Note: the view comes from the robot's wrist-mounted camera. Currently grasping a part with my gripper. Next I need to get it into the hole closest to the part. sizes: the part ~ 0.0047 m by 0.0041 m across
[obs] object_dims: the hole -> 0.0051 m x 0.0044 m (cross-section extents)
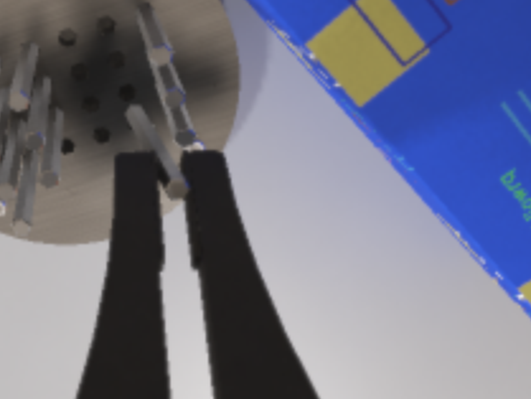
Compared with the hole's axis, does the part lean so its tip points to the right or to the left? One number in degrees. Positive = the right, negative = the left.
-6

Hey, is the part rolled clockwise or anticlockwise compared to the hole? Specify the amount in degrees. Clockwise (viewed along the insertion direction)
Hard to tell from this view: probably between 29 deg clockwise and 6 deg anticlockwise. A closer look or another angle would help.

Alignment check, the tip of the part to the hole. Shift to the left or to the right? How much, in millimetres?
left, 0.8 mm

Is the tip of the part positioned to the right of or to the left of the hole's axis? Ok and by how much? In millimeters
right, 0.8 mm

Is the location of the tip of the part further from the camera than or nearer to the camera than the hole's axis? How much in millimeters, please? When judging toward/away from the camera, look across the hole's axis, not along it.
nearer, 0.9 mm
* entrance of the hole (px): [127, 92]
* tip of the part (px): [134, 113]
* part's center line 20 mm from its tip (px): [152, 144]
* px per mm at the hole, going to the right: 3.9
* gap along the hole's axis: 16.9 mm
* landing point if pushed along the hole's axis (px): [129, 89]
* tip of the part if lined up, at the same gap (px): [132, 117]
